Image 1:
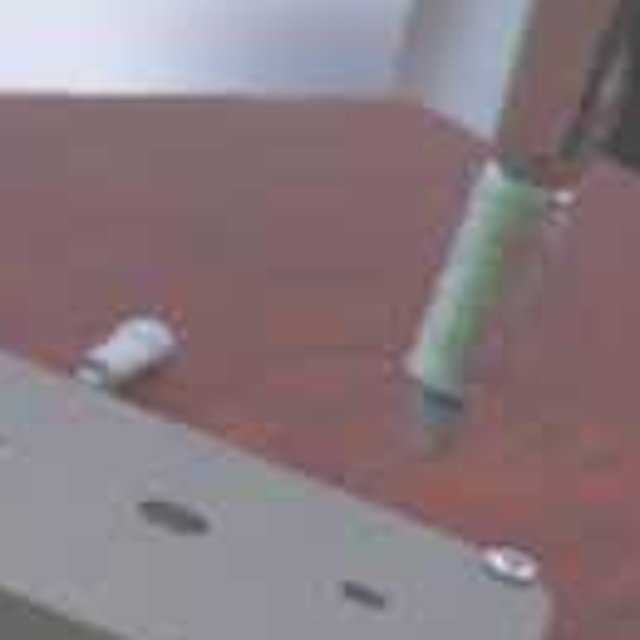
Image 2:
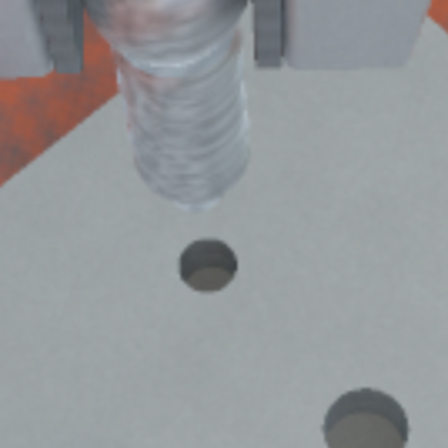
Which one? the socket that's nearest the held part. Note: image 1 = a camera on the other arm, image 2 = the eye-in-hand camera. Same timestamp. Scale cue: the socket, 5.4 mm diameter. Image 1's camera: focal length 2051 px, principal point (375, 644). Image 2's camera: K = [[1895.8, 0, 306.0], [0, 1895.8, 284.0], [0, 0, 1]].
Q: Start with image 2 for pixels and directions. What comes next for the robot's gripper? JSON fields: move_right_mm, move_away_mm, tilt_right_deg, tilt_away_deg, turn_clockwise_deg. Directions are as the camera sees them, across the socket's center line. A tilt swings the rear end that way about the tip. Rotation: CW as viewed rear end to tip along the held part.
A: {"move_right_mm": 0.0, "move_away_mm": 0.0, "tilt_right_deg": 0, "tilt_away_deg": 0, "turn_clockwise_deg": 0}
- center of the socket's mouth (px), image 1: (364, 595)
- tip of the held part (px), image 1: (425, 444)
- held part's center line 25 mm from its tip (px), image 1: (519, 208)
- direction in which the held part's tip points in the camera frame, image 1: [-0.35, 0.86, 0.37]
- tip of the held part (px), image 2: (196, 187)
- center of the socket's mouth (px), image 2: (207, 265)
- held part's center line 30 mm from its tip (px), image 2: (171, 5)
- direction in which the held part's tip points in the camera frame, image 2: [0.00, 0.36, 0.93]
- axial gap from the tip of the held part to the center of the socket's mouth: 17.3 mm
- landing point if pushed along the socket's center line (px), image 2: (207, 265)
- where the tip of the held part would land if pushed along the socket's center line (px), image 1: (364, 595)
